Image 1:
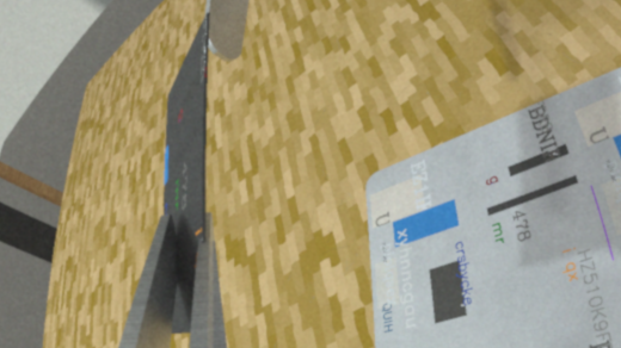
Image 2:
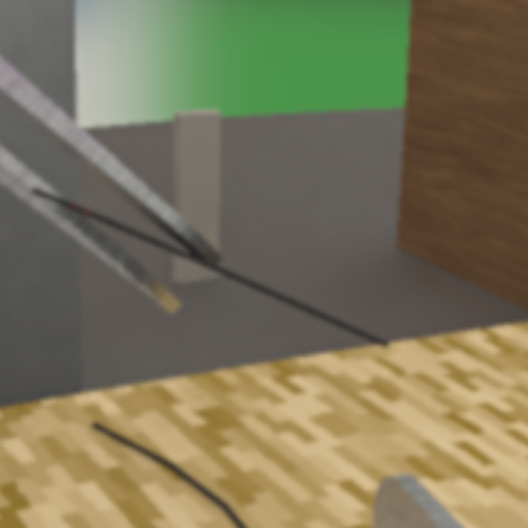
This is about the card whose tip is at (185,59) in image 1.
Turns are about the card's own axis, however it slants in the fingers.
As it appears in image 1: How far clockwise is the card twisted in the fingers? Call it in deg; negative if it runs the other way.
19
